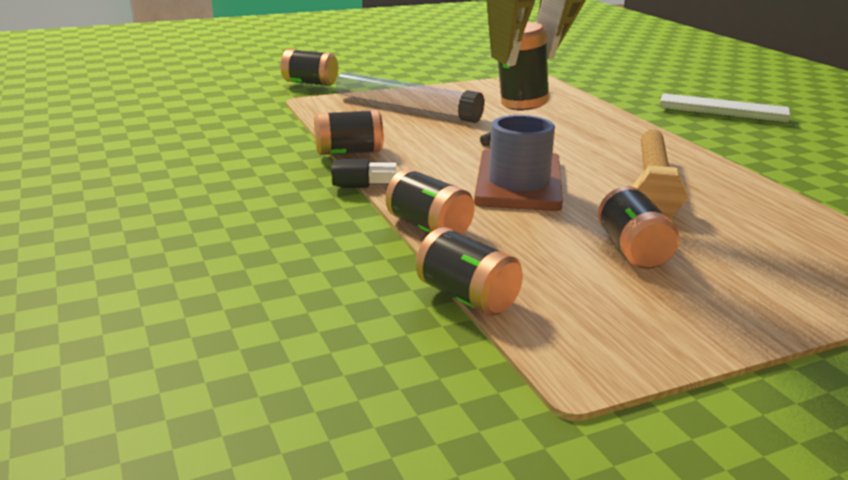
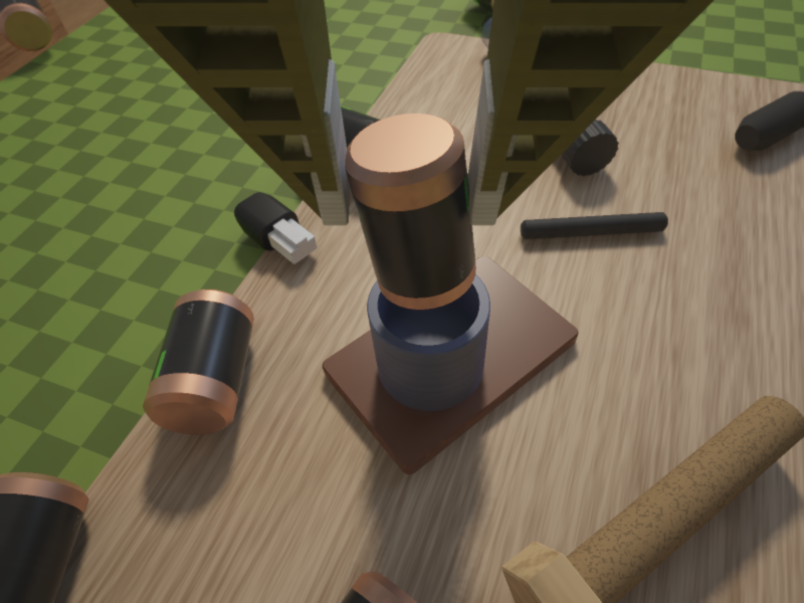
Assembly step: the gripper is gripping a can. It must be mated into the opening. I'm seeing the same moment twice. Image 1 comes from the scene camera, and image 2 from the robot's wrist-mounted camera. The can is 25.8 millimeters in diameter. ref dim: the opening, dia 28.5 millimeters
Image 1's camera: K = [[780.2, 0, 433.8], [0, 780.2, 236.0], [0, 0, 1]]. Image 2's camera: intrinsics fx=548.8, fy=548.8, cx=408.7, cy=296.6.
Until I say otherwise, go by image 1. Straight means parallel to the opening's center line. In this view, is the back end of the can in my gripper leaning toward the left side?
Yes

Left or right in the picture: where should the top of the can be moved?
Right

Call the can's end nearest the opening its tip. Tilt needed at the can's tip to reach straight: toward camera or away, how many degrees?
Toward, 2°

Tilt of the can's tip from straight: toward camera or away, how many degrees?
Away, 2°
